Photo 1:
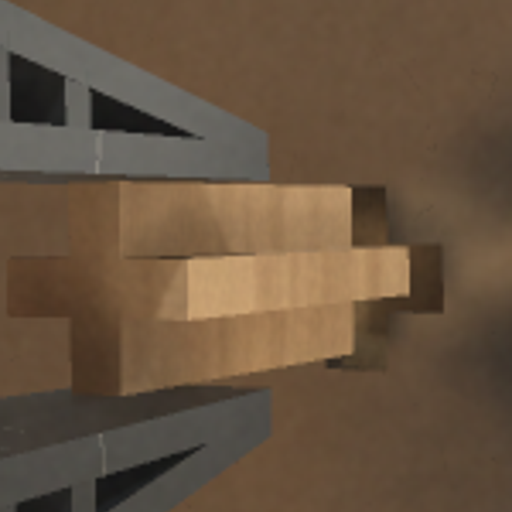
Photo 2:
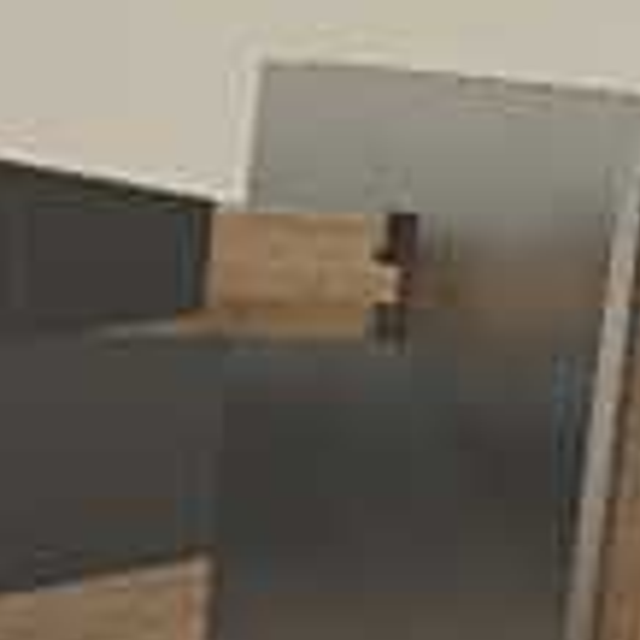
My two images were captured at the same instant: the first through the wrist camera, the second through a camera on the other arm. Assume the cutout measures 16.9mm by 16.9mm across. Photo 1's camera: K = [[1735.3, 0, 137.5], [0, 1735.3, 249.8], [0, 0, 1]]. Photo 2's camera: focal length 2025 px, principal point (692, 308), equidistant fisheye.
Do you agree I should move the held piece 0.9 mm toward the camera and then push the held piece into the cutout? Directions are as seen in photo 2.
Yes. It's already straight, so go ahead.
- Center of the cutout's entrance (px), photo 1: (355, 278)
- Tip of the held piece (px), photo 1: (330, 270)
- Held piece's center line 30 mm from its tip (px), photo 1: (164, 283)
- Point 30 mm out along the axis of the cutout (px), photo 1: (199, 292)
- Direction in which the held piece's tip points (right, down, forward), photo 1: [0.51, -0.02, 0.86]
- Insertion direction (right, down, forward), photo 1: [0.51, -0.02, 0.86]
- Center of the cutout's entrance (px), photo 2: (395, 277)
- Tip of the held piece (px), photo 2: (359, 276)
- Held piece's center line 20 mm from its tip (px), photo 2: (230, 271)
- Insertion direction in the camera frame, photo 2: [0.66, 0.02, 0.75]
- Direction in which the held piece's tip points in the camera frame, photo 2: [0.66, 0.02, 0.75]
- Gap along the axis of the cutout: 5.3 mm
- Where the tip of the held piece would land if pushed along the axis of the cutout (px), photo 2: (391, 277)
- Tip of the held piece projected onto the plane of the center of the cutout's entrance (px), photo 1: (354, 268)
